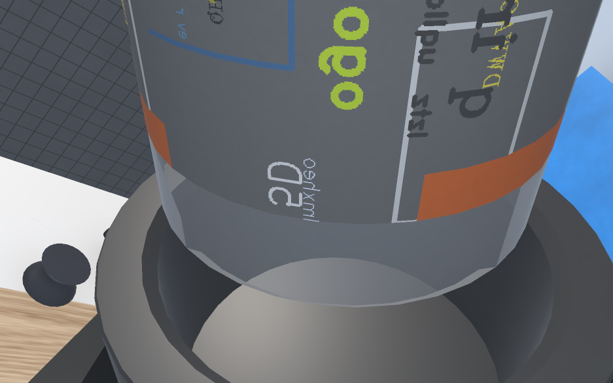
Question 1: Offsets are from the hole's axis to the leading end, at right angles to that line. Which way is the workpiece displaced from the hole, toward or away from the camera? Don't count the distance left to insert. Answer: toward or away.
away
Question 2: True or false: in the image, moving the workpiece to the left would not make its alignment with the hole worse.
False
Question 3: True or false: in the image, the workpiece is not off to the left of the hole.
False
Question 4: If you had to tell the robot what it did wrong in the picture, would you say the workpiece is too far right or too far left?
I'd say it's too far left.
